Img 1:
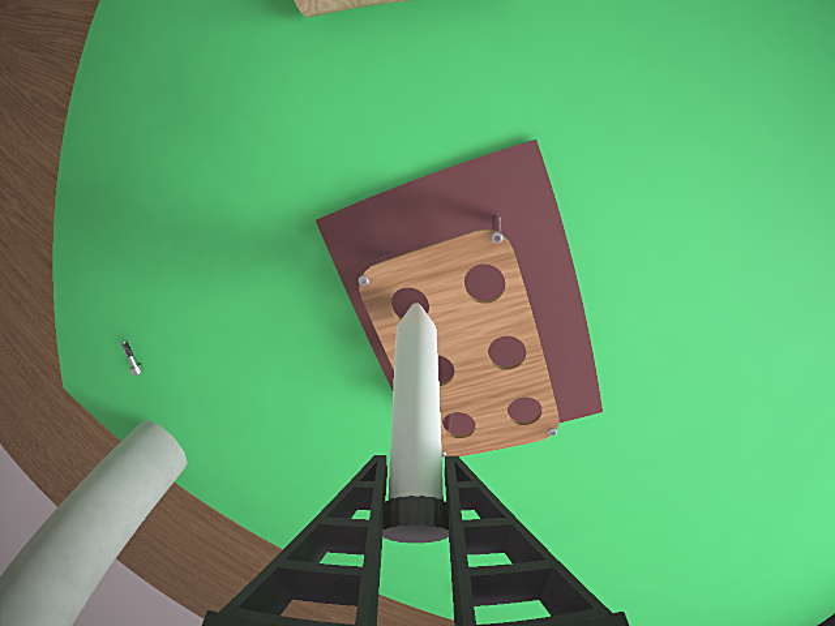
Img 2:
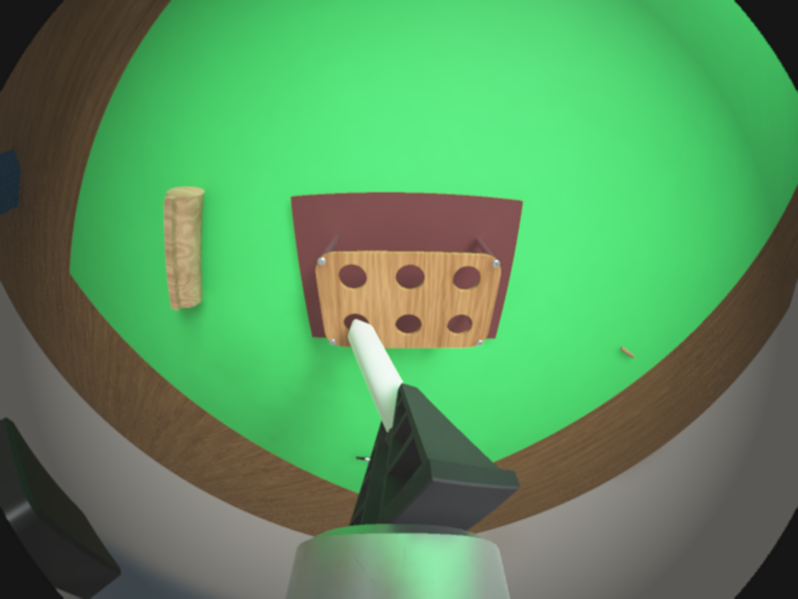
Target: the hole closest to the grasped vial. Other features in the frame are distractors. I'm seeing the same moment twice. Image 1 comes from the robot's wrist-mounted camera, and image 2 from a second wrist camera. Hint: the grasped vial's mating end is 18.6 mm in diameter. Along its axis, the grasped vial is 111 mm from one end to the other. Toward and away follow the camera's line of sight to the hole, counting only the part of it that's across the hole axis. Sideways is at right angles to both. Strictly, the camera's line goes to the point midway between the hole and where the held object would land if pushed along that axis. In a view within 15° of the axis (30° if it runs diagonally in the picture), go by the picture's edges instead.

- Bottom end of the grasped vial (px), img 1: (416, 306)
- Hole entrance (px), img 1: (409, 306)
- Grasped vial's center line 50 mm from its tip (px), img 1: (416, 387)
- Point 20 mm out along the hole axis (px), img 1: (400, 322)
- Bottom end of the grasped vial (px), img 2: (355, 322)
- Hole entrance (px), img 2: (356, 324)
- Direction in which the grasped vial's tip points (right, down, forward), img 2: [-0.36, -0.45, 0.82]
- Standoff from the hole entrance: 3 mm
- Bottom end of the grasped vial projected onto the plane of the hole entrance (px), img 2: (356, 320)
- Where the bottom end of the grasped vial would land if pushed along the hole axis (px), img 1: (417, 304)

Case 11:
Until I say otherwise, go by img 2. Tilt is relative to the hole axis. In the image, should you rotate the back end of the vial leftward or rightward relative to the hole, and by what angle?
Leftward, 19.7°

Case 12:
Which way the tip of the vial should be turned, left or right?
It should be turned to the right.

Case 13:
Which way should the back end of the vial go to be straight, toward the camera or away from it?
Away from the camera, by 7.8°.

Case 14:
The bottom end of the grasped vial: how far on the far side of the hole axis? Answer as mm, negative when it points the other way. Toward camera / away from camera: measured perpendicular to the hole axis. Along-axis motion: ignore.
-4

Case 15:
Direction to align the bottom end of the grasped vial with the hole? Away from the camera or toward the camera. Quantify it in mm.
Away, 4 mm

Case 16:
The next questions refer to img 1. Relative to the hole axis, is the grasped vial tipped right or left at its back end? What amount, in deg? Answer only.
Right, 16.6°

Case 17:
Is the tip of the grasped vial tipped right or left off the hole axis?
Left
